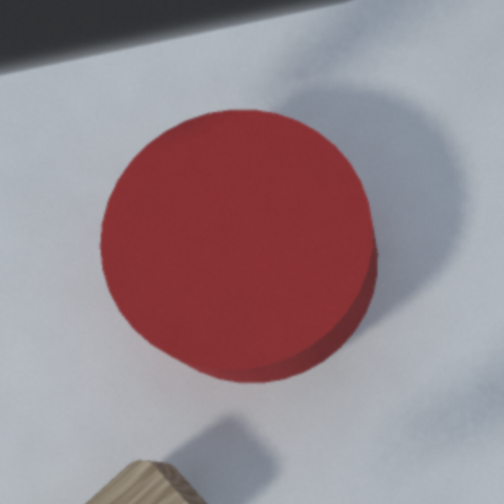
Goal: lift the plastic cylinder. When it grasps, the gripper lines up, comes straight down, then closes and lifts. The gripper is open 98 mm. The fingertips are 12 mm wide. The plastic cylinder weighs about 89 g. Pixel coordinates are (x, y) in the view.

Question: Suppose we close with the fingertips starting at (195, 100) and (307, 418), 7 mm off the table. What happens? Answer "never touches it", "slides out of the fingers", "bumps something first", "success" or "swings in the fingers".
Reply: success
